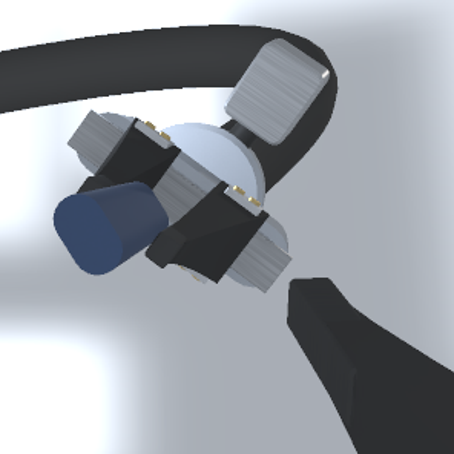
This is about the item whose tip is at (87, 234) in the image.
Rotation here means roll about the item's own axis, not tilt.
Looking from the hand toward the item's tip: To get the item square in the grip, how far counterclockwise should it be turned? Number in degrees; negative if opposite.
-21
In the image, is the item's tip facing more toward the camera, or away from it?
toward
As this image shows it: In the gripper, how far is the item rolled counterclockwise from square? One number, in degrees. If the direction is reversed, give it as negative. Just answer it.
-21
